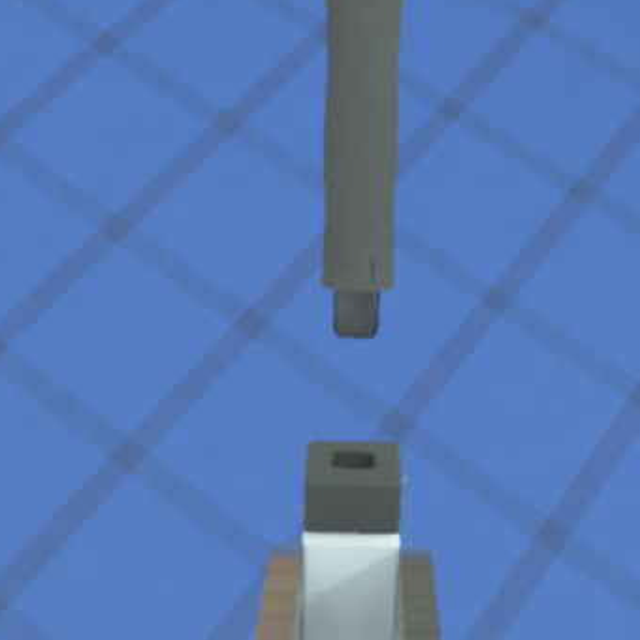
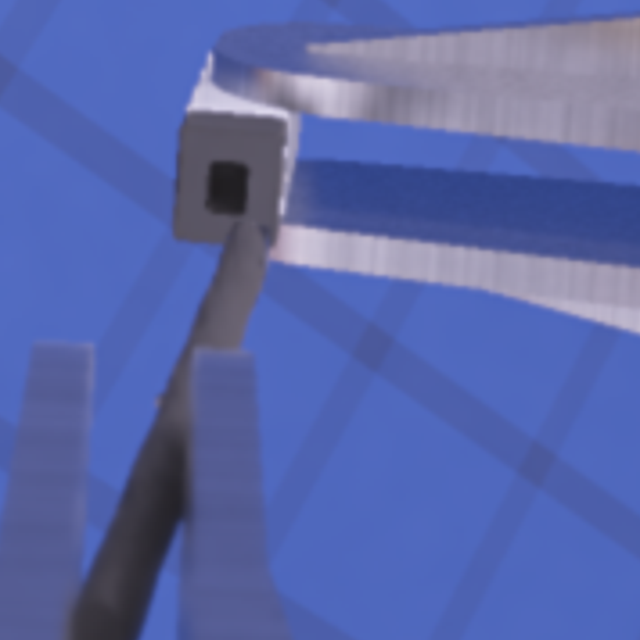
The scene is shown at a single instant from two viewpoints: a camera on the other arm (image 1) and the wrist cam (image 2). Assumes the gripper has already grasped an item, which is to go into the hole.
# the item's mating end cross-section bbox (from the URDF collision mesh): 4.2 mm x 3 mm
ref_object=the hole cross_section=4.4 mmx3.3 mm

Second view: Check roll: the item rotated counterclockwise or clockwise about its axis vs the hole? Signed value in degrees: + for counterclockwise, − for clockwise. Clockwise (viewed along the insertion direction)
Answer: -4.4
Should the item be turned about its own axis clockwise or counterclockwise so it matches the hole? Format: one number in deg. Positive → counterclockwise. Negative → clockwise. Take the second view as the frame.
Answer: 4.4
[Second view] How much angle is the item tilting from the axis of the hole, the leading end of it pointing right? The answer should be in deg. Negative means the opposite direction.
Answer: 2.0
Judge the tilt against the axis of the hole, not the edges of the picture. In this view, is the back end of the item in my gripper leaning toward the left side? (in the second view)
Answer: Yes
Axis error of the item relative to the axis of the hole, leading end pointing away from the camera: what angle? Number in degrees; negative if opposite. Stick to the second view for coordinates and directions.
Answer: -0.7
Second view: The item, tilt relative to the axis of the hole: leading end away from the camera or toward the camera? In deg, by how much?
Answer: toward, 0.7°
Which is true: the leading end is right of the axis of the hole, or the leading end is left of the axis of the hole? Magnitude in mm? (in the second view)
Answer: right, 2.9 mm
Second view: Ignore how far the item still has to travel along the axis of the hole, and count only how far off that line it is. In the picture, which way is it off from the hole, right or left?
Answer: right
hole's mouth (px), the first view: [353, 460]
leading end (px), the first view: [356, 333]
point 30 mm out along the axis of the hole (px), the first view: [362, 174]
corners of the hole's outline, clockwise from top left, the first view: [332, 451], [375, 452], [375, 468], [331, 467]
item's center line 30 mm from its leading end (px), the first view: [363, 17]
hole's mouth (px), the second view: [227, 188]
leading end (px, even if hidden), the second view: [249, 248]
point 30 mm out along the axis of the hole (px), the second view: [190, 306]
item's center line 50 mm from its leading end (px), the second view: [145, 521]
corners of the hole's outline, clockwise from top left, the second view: [208, 159], [249, 163], [246, 217], [204, 213]
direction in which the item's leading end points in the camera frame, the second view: [0.12, -0.07, 0.99]
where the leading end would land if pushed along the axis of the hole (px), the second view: [263, 193]
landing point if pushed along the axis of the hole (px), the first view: [352, 474]
